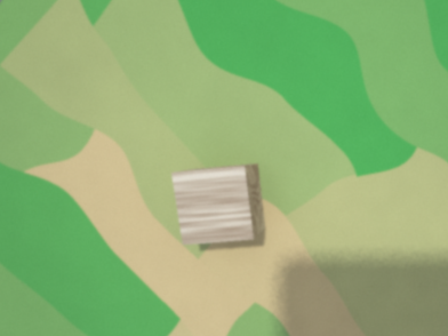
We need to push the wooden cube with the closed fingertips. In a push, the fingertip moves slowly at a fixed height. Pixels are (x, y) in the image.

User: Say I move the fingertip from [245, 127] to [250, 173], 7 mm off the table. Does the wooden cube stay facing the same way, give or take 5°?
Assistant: No
